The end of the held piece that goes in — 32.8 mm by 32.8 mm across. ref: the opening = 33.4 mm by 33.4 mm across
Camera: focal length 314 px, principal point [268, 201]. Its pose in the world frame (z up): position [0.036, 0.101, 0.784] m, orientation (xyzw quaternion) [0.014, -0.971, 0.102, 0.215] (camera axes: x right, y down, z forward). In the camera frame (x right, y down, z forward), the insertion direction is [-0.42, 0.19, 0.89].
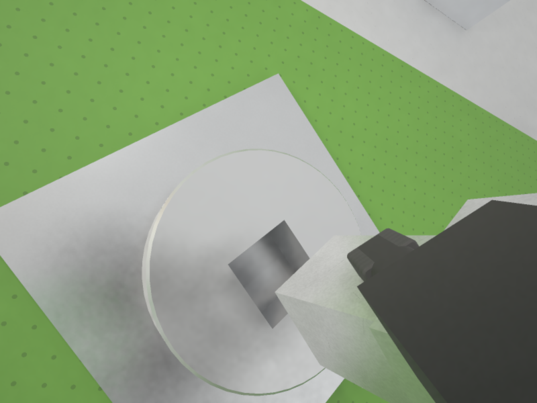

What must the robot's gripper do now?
Tilt the held piece's back end 4.7° toward the top of the picture and 6.3° to the near side, pivoting on its leading end. Shift the held piece 8.5 mm toward the top of the picture and 7.6 mm to the near side. Then guide it straight in.
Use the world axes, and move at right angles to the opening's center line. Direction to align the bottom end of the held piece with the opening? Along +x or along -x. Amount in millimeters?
6.7 mm +x
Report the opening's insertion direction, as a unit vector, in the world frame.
[0.00, 0.00, -1.00]
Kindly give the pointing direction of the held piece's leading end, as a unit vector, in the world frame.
[0.10, -0.09, -0.99]
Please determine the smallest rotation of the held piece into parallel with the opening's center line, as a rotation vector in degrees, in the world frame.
[5, 6, 0]
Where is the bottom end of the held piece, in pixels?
[327, 297]
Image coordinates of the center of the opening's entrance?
[278, 271]
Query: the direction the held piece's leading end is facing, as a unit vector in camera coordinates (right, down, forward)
[-0.51, 0.09, 0.86]
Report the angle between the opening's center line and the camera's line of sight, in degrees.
26.6
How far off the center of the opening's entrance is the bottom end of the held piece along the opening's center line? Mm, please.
26.3 mm
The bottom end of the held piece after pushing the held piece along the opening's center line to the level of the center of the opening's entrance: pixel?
[292, 292]
